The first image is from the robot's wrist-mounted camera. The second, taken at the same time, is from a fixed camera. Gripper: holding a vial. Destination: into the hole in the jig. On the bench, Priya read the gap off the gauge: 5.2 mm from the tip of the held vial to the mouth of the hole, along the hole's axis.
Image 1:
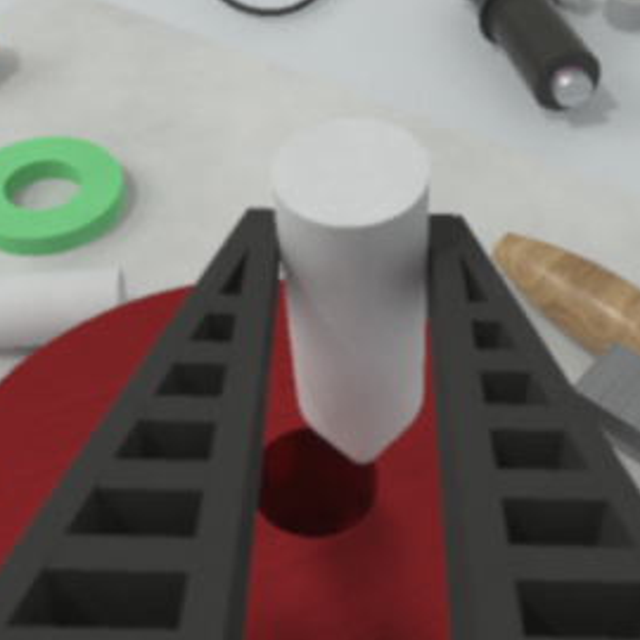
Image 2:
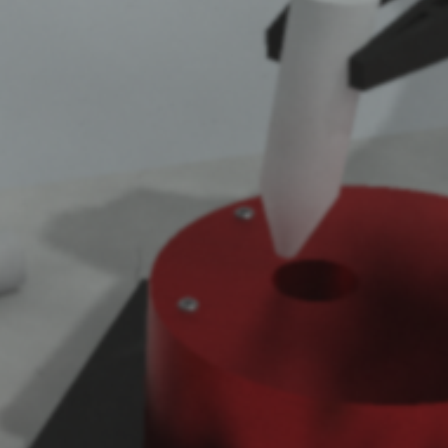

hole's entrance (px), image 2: (315, 280)
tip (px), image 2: (286, 252)
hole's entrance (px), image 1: (314, 479)
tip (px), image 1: (362, 450)
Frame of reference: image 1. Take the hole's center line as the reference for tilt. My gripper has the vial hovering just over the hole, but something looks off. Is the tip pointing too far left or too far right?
Too far right.
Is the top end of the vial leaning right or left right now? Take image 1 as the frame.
Left
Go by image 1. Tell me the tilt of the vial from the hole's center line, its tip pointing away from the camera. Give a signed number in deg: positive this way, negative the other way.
4
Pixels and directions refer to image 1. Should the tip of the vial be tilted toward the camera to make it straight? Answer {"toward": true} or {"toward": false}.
{"toward": true}
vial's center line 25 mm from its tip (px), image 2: (305, 153)
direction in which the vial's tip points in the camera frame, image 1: [0.02, 0.69, 0.73]
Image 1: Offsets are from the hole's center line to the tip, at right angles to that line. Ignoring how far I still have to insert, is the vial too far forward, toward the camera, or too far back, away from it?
It's too far back.
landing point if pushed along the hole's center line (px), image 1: (361, 468)
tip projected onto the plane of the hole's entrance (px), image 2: (284, 272)
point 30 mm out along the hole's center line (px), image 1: (315, 361)
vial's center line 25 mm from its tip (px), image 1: (358, 357)
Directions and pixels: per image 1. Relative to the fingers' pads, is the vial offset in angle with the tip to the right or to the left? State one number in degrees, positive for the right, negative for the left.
3
